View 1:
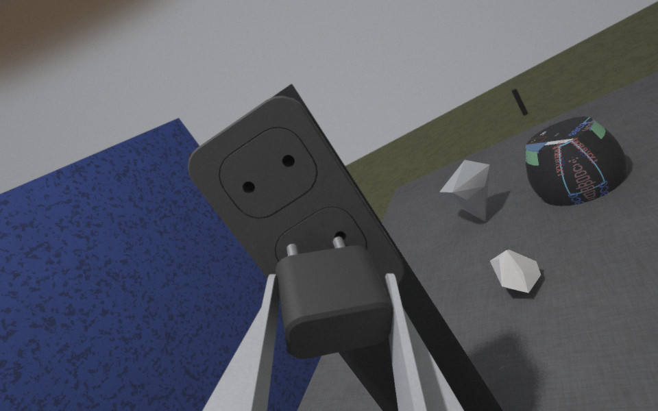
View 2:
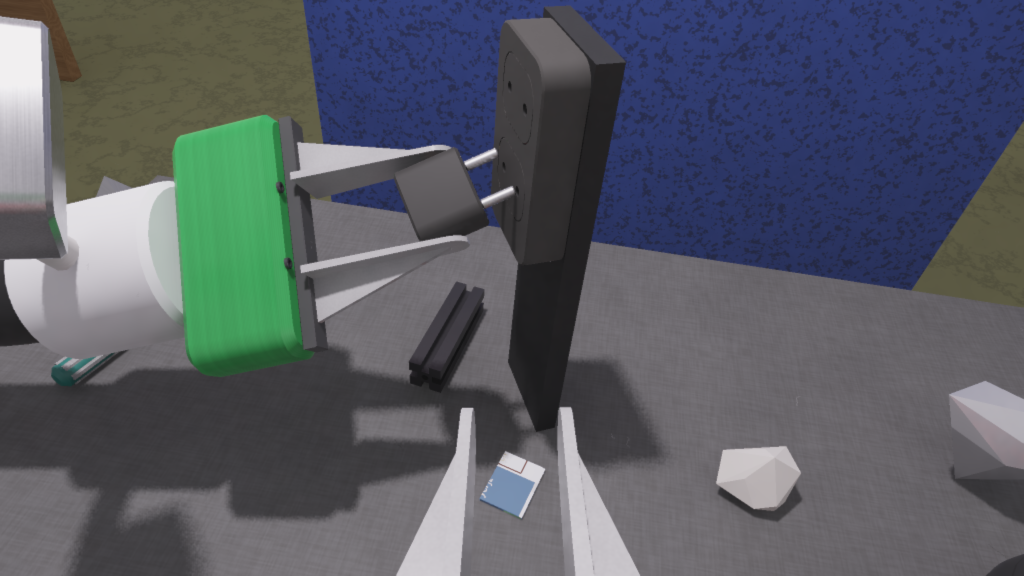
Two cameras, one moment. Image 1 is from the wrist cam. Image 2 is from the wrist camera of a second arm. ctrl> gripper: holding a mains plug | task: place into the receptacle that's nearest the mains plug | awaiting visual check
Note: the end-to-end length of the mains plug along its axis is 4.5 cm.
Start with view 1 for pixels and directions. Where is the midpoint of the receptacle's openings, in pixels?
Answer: (321, 248)

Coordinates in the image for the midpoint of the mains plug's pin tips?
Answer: (315, 243)

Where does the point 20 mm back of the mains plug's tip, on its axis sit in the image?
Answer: (325, 278)

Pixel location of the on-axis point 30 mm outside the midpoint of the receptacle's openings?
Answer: (323, 281)

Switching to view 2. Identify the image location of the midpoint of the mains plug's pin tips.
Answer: (505, 171)

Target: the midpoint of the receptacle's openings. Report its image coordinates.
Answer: (510, 179)

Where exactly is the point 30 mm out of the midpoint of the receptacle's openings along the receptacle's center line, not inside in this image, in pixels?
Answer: (442, 187)

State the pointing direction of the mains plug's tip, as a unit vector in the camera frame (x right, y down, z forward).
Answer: [0.92, -0.40, -0.02]

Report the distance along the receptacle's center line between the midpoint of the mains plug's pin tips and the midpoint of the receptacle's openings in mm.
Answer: 2.3 mm

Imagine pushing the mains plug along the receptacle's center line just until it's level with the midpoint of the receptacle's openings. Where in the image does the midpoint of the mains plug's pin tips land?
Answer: (510, 170)

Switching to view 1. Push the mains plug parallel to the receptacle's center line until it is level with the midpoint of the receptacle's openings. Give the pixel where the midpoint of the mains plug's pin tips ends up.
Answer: (315, 241)

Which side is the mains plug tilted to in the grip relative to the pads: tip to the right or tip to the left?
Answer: left

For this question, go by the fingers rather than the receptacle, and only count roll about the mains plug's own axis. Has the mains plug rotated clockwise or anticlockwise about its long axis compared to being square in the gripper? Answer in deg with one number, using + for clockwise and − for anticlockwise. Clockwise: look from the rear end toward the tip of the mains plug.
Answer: 0

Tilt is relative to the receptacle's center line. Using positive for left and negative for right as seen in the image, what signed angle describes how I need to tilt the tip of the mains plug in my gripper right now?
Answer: -10°

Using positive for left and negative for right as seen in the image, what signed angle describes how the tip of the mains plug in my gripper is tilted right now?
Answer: 10°

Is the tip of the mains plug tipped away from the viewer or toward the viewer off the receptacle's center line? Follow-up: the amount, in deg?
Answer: 19° toward

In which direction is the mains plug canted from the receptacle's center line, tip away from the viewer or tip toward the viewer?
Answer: toward

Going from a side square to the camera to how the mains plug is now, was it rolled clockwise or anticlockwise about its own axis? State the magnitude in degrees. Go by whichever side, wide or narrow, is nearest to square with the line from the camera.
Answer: 11° clockwise

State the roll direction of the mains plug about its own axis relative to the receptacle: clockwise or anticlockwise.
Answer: clockwise

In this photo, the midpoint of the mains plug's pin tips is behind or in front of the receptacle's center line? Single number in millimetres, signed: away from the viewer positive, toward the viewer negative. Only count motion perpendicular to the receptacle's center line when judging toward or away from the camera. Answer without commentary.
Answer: -3.3

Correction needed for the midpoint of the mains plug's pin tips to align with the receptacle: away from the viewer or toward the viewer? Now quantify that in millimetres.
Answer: 3.3 mm away
